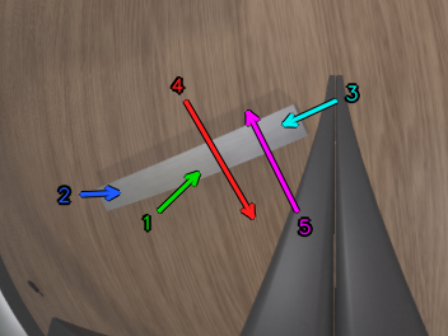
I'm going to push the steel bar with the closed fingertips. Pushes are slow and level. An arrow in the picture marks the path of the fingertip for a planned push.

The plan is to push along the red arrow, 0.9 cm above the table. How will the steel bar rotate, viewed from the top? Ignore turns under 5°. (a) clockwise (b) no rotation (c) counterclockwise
a
